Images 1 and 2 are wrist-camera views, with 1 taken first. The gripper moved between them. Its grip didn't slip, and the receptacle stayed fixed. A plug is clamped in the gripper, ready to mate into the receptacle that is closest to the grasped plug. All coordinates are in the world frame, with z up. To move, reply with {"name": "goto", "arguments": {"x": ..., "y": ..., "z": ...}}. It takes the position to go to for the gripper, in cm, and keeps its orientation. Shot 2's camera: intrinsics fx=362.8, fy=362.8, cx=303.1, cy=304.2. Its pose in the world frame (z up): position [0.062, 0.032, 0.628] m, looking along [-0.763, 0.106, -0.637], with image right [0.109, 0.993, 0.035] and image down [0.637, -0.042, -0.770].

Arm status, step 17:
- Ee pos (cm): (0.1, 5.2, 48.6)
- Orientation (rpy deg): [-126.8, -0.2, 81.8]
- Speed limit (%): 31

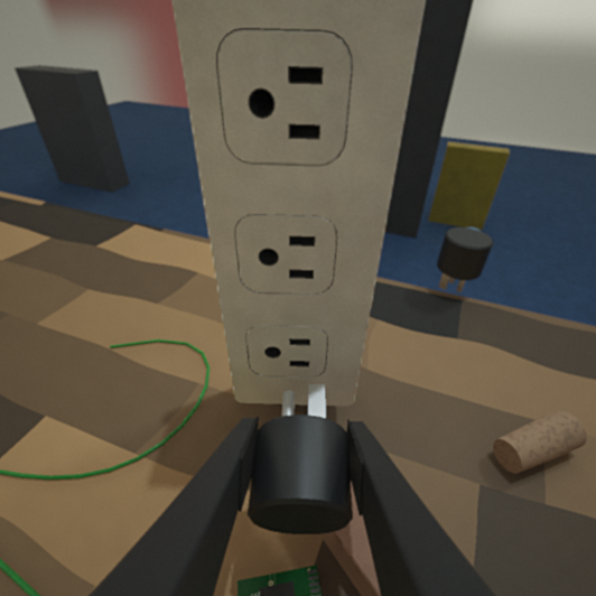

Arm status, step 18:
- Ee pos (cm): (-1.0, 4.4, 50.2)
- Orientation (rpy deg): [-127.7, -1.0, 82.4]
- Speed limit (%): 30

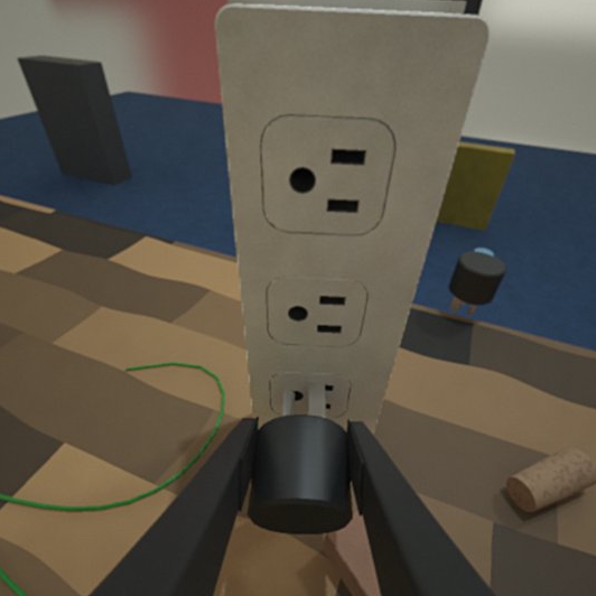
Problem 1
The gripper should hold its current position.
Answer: {"name": "goto", "arguments": {"x": -1.0, "y": 4.4, "z": 50.2}}
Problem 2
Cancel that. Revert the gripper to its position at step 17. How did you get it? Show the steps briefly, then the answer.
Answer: Now at (-1.0, 4.4, 50.2)
Move by (1.1, 0.8, -1.6)
x: -1.0 + 1.1 = 0.1
y: 4.4 + 0.8 = 5.2
z: 50.2 - 1.6 = 48.6
So: {"name": "goto", "arguments": {"x": 0.1, "y": 5.2, "z": 48.6}}
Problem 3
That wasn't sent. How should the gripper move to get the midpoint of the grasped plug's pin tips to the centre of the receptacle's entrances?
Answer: {"name": "goto", "arguments": {"x": -1.0, "y": 4.7, "z": 49.9}}
